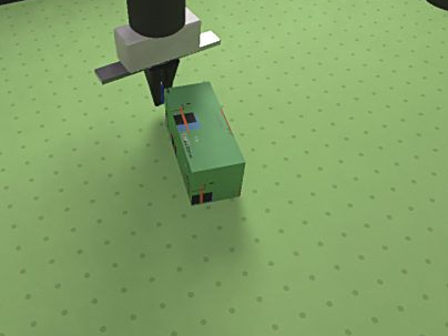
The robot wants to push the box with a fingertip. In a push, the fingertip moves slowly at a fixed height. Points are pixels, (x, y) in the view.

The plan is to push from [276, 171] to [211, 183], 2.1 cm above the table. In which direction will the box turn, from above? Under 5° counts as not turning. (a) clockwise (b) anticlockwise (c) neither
a
